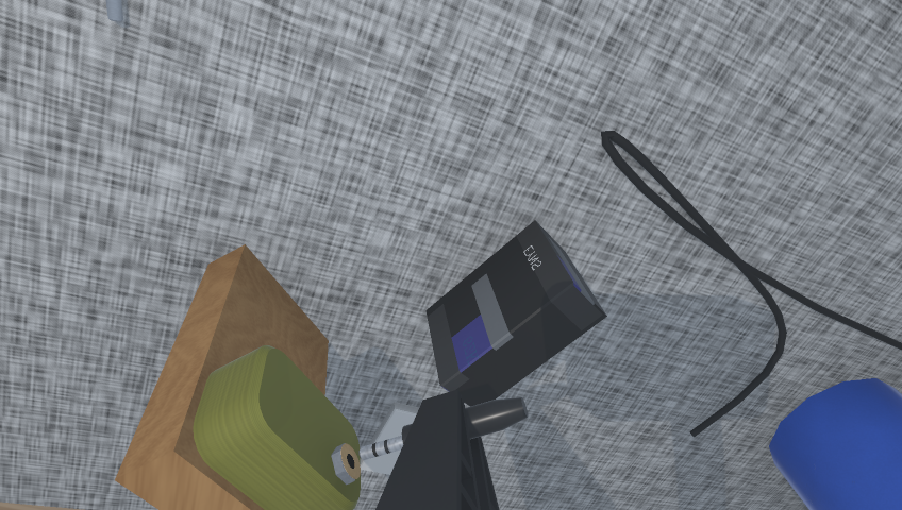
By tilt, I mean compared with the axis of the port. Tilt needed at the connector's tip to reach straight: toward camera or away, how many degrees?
Toward, 2°
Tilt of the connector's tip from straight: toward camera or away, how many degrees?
Away, 2°
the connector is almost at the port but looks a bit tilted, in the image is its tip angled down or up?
its tip is angled up.
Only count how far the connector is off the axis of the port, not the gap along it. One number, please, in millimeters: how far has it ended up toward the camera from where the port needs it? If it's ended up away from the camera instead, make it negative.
-7 mm
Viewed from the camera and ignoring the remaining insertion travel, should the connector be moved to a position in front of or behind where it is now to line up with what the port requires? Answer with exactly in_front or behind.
in_front
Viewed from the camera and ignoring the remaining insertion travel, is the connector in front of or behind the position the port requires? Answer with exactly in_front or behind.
behind
